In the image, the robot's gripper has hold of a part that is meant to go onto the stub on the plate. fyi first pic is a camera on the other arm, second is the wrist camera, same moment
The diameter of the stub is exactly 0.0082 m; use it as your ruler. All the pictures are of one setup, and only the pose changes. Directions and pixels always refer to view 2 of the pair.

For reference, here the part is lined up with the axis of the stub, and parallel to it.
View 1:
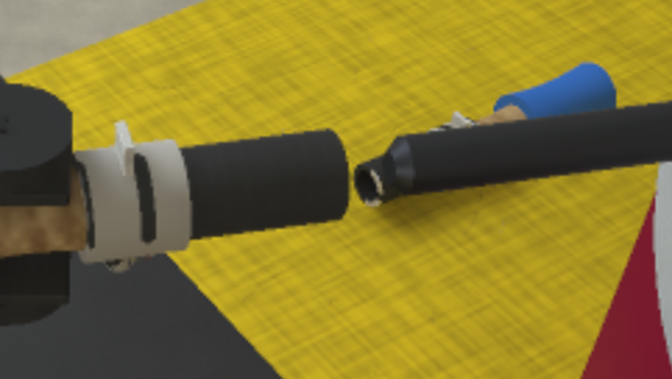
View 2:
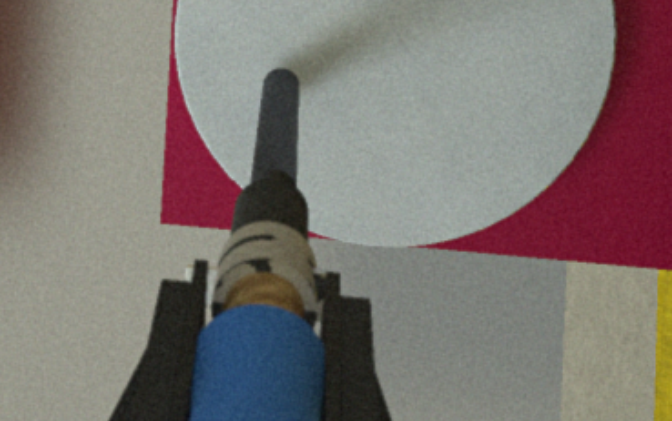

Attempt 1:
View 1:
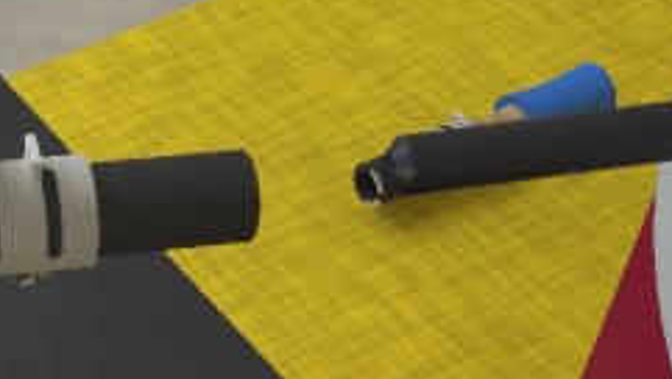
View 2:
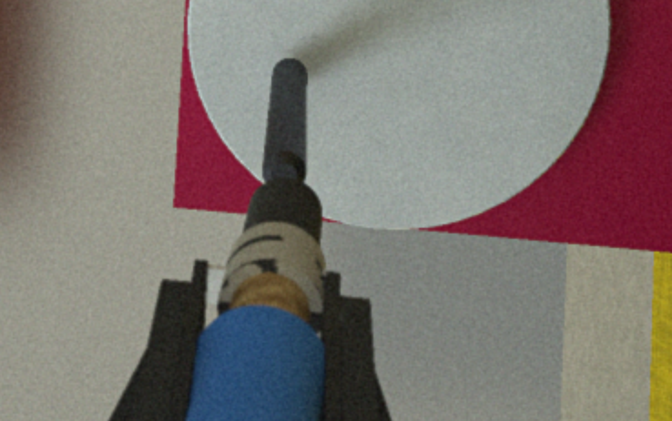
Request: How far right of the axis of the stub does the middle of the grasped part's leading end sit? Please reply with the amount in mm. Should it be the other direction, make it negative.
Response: 0.6

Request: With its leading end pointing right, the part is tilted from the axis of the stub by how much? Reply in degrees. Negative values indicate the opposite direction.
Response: 2.4

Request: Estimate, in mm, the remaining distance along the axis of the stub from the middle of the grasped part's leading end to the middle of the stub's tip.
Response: 19.9 mm

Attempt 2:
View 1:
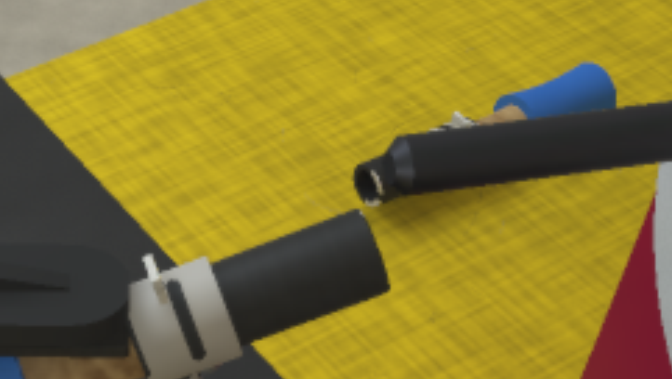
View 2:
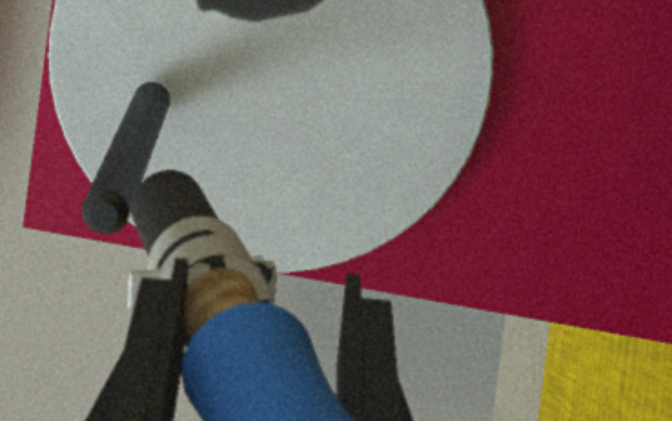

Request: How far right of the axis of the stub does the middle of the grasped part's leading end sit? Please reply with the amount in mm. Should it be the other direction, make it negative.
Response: 9.2

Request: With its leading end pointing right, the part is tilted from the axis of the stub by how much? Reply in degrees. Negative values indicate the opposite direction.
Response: -17.8

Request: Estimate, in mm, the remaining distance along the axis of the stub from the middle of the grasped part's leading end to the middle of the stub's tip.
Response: 2.0 mm

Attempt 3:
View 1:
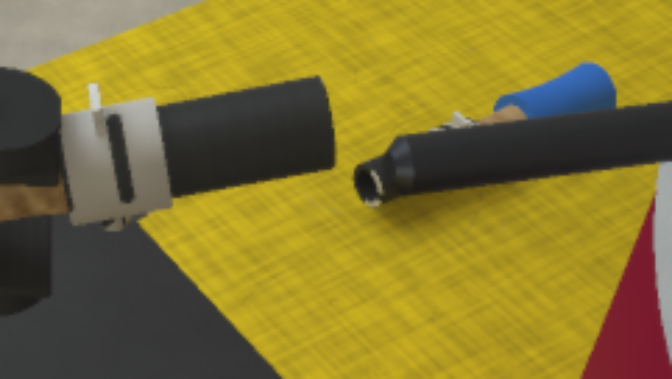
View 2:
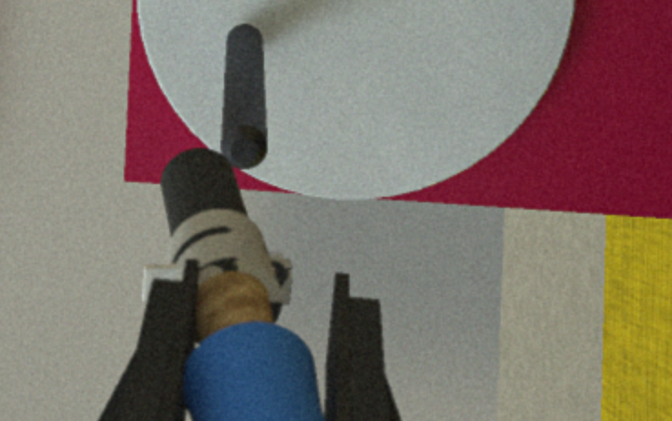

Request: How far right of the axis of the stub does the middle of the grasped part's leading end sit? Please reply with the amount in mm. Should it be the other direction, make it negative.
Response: -7.6

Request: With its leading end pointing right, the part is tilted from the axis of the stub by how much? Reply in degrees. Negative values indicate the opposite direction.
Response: -9.8

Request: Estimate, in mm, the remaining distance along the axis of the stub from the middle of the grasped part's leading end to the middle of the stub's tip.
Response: 9.0 mm

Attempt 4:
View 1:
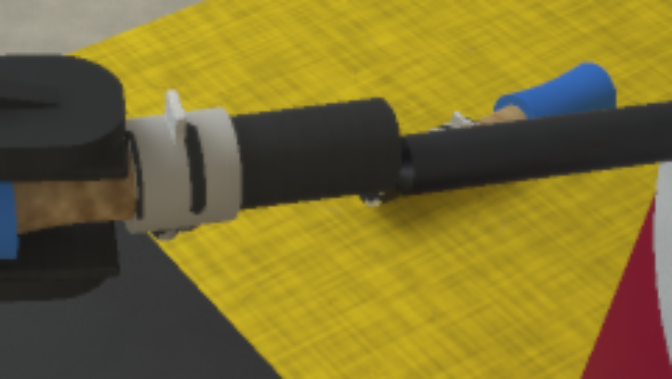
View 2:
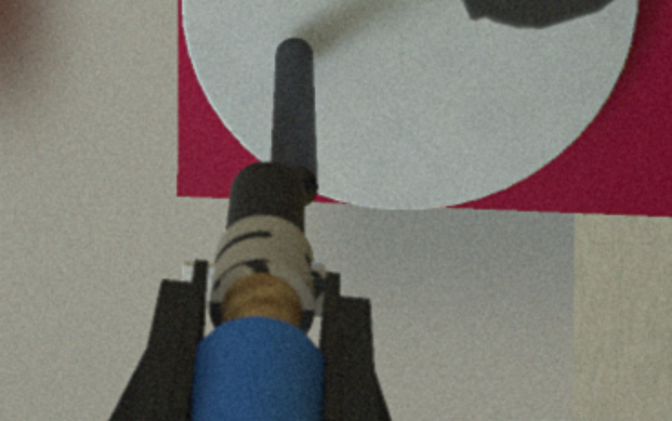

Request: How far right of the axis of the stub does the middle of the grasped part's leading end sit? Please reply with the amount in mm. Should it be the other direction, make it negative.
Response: -4.3

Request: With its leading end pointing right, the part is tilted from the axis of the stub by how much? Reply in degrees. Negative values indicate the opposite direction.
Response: 0.0

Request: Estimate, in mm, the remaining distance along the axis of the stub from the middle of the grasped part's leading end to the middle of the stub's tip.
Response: 1.3 mm

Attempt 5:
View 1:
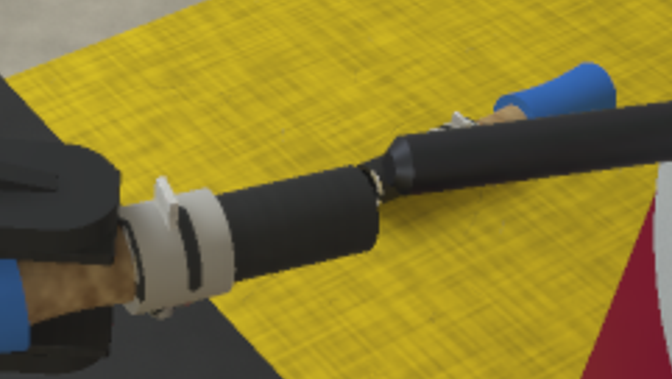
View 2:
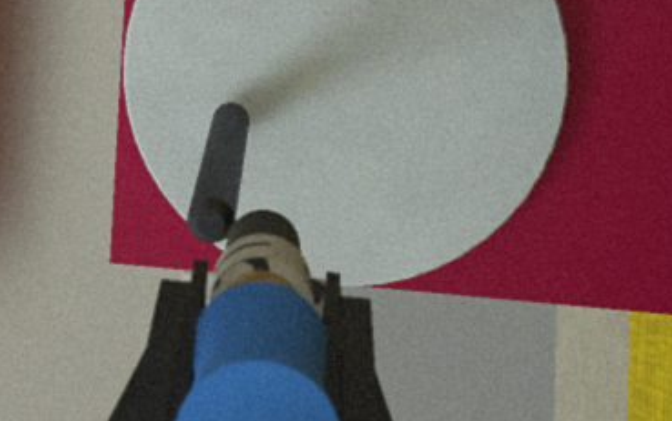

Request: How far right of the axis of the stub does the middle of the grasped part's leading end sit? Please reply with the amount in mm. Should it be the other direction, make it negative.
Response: 9.2

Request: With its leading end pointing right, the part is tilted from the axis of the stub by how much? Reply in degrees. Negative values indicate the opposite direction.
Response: -0.3

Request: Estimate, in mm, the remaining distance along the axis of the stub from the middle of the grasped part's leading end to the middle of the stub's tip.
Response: 1.8 mm
